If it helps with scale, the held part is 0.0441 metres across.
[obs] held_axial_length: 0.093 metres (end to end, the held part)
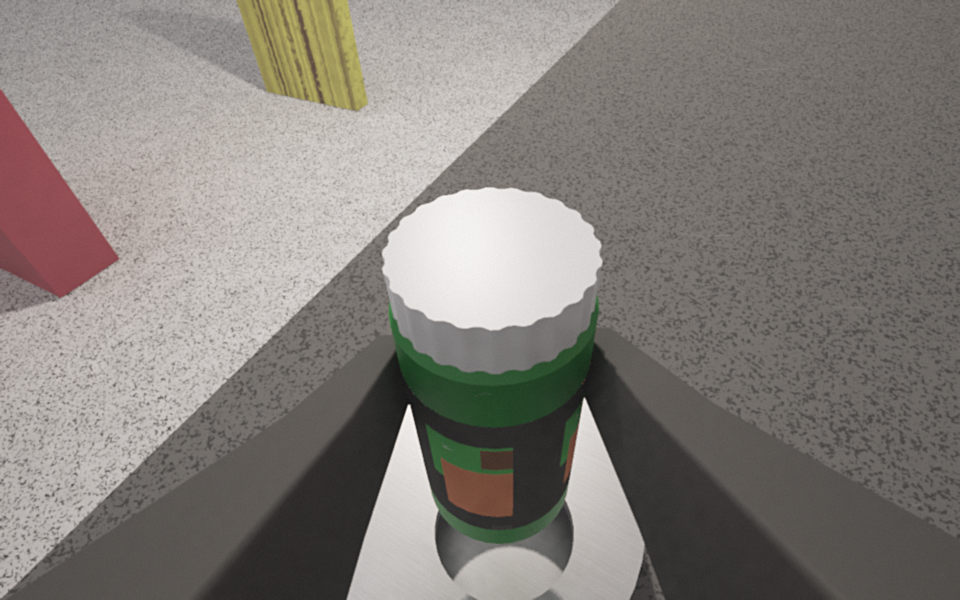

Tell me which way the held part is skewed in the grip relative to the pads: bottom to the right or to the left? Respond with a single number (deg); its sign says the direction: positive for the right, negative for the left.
-0.1

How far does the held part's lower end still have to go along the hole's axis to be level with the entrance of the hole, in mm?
35 mm

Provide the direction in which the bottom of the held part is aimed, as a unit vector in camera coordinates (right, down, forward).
[0.04, 0.71, 0.71]

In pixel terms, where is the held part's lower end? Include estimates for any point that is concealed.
x=498, y=474

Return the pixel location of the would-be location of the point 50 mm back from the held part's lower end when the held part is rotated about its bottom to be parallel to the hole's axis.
x=495, y=380

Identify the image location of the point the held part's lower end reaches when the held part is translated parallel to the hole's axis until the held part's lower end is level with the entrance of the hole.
x=500, y=519

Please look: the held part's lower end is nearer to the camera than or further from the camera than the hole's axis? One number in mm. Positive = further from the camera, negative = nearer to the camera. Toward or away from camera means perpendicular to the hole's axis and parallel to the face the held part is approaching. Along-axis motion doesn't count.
3

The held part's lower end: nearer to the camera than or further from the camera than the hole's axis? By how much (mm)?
Further, 3 mm

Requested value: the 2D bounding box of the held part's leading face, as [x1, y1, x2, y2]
[436, 420, 562, 538]

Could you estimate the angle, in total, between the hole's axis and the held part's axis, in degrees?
0.1°
